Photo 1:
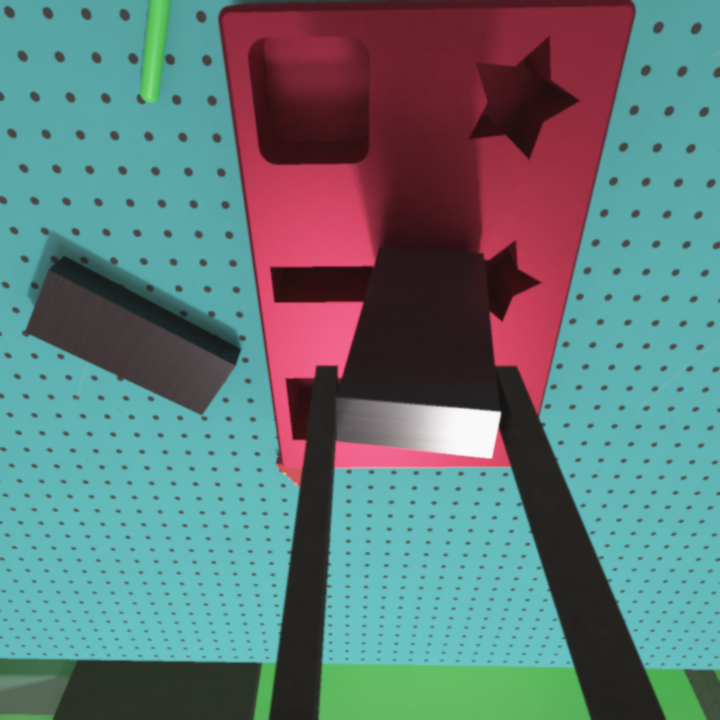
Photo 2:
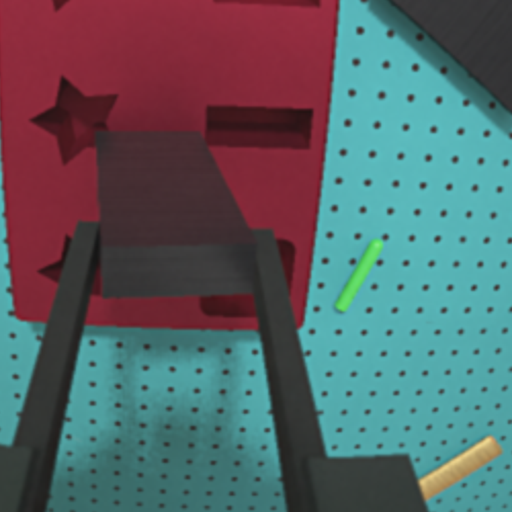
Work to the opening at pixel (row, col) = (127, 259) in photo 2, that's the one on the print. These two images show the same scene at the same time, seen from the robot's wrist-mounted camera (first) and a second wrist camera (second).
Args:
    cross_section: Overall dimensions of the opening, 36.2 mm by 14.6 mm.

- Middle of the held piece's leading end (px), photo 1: x=429, y=268
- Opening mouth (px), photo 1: x=322, y=284
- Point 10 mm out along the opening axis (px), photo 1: x=320, y=298
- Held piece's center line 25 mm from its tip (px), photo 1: x=426, y=303
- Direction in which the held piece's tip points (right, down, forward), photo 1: [0.15, -0.57, 0.81]
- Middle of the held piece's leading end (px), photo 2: x=147, y=149
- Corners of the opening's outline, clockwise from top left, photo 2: x=206, y=104, x=313, y=108, x=309, y=149, x=204, y=146
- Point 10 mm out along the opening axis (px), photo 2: x=262, y=137
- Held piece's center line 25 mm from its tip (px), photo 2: x=154, y=177
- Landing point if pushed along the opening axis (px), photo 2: x=147, y=145
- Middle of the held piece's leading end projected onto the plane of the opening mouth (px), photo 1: x=428, y=263
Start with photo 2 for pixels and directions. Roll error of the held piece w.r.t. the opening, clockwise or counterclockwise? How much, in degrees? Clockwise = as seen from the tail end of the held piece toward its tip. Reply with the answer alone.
1° clockwise
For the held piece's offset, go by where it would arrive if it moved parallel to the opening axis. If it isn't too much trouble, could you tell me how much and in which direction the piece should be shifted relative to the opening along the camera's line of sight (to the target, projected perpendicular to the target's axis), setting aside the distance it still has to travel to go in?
3.2 mm toward the camera
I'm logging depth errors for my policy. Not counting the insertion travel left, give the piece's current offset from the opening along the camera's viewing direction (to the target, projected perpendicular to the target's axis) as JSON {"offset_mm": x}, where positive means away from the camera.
{"offset_mm": 3.2}
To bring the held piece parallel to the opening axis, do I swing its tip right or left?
Right
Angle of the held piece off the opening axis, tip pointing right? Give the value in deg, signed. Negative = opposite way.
-8
